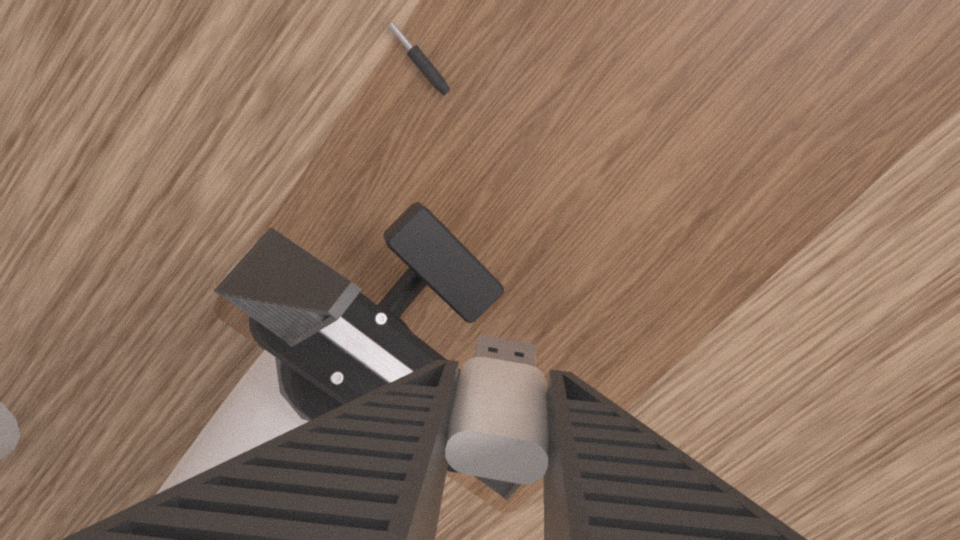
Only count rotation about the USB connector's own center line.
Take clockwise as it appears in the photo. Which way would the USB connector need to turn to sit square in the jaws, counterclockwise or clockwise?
Counterclockwise
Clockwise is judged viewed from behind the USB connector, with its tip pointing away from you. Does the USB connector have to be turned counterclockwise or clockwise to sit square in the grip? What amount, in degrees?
Counterclockwise, 5.2°
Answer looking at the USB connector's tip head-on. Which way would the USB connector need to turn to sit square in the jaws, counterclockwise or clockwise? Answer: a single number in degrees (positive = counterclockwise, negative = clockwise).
-5.2
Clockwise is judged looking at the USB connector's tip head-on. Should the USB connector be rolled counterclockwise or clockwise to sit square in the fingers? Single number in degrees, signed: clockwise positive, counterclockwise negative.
5.2
